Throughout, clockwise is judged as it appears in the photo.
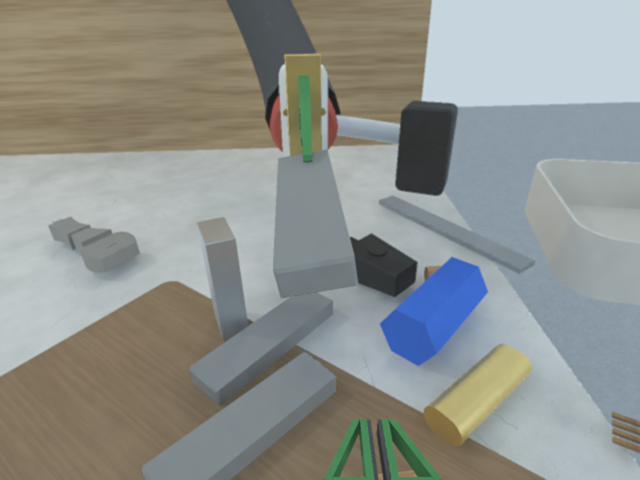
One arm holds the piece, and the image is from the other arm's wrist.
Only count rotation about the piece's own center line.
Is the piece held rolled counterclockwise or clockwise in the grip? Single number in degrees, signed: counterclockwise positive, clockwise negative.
9
